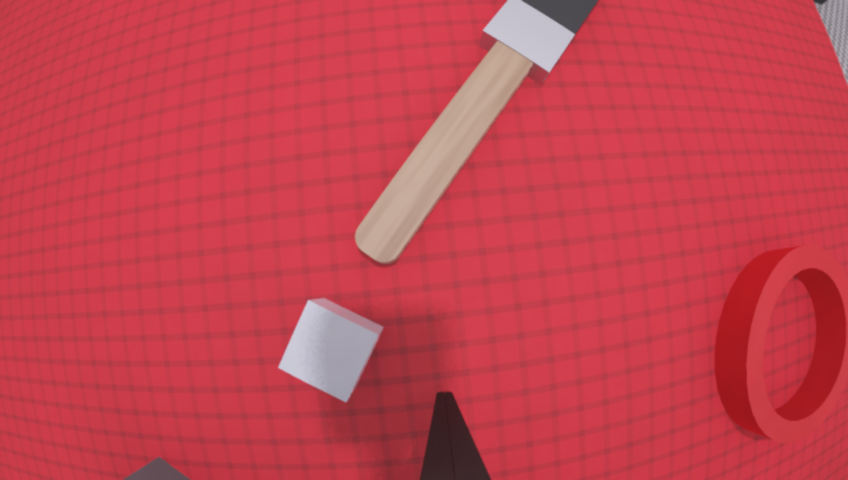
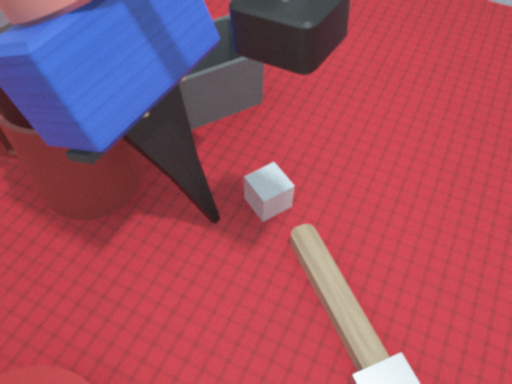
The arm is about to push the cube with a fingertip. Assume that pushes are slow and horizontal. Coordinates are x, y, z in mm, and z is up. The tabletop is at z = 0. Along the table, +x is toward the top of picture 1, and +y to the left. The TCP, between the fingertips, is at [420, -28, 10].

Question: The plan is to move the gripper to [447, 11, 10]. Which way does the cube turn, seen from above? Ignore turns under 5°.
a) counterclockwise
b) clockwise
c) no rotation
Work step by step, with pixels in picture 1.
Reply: The push goes from [444, 395] to [341, 326].
In picture 1, it goes mostly left.
The center of mass is at [334, 346].
The push's line passes above the center of mass.
Pushing left, above the center of mass, turns it counterclockwise.
Answer: a
